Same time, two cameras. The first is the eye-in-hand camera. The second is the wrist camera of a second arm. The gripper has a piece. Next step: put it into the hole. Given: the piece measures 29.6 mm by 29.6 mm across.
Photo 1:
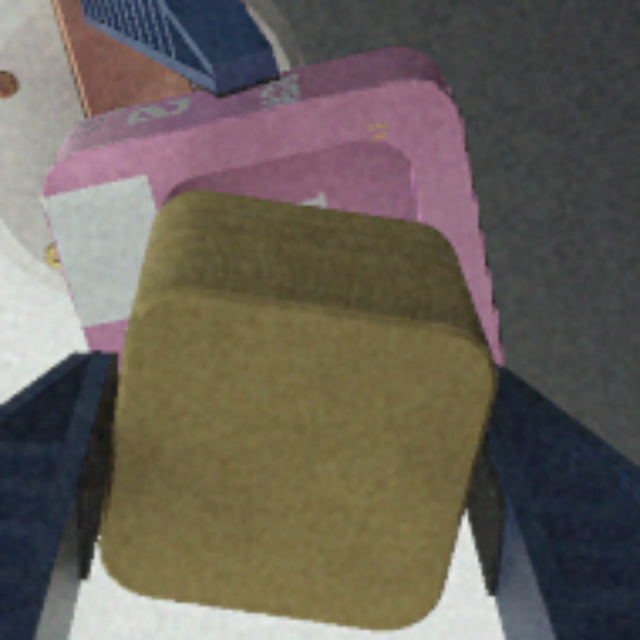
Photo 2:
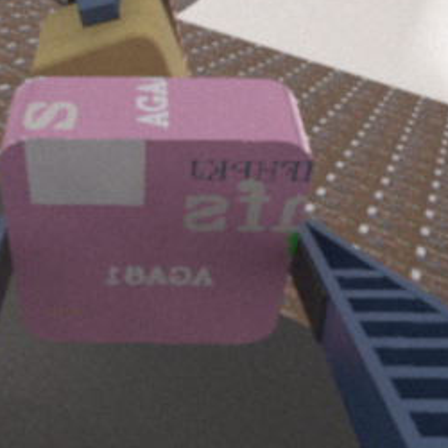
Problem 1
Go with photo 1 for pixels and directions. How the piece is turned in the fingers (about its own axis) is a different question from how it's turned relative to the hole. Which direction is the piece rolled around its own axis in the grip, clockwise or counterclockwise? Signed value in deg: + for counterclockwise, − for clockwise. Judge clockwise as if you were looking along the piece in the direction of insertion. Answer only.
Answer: -7

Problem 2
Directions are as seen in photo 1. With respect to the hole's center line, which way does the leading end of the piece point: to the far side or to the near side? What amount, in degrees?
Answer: 0 degrees

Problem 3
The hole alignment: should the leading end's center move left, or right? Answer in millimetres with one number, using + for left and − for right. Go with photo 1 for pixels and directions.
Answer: -2.2

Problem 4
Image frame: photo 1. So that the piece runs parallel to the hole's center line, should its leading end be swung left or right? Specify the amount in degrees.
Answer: 0 degrees

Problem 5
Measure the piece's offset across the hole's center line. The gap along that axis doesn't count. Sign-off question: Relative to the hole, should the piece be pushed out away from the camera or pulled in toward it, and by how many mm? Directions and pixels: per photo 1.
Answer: Out away from the camera, 5.3 mm

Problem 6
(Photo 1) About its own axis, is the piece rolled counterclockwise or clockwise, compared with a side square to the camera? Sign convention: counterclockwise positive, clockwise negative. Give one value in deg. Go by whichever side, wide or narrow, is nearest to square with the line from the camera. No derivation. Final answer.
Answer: -11

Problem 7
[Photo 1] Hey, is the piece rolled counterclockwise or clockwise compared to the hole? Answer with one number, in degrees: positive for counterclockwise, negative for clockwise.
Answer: -22

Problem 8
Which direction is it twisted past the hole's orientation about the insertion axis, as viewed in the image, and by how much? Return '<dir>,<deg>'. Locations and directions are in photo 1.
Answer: clockwise,22
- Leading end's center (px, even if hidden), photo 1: (286, 343)
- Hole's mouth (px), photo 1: (303, 276)
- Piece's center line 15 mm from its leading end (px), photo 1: (288, 419)
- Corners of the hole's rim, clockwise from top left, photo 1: (149, 186), (405, 130), (450, 362), (210, 409)
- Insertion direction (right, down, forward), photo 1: [0.05, -0.39, 0.92]
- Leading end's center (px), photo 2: (112, 105)
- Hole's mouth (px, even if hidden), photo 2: (137, 202)
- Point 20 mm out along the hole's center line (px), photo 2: (138, 135)
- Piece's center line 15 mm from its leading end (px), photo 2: (114, 67)
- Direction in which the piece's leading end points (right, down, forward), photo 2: [-0.01, 0.66, -0.75]
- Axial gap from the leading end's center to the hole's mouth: 29.1 mm
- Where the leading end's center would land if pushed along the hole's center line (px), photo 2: (108, 197)
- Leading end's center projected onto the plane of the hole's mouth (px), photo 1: (283, 236)
